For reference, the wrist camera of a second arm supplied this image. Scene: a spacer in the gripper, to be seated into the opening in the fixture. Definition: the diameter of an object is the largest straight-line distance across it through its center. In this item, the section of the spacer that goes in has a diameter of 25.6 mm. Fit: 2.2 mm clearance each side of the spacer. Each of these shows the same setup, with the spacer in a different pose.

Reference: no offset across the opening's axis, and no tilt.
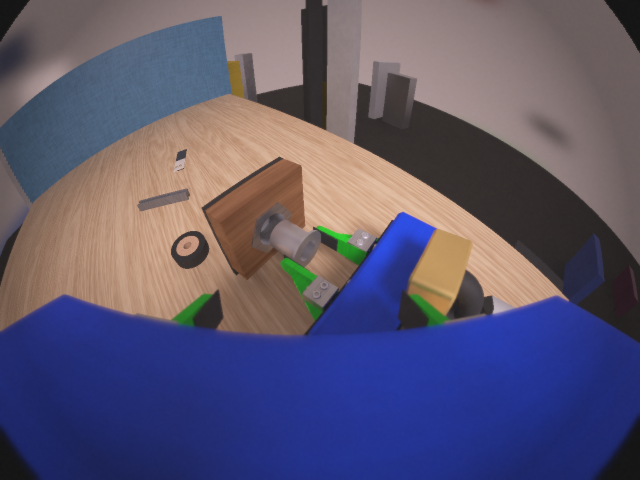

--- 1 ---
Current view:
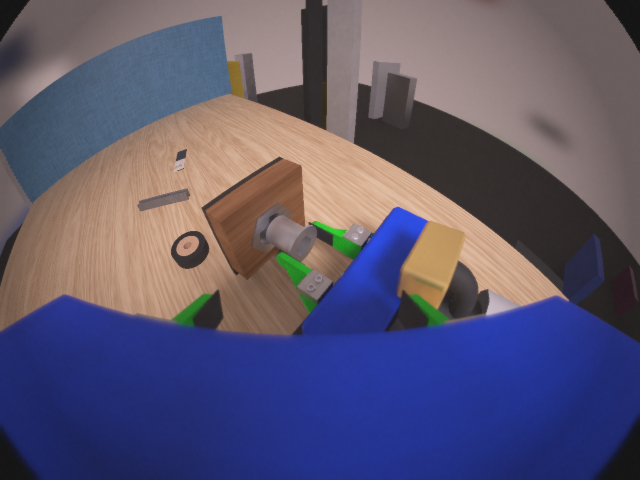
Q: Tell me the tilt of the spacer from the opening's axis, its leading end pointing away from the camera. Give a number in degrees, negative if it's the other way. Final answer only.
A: 0
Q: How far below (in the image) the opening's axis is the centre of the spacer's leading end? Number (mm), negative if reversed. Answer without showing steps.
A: -2
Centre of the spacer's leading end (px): [276, 229]
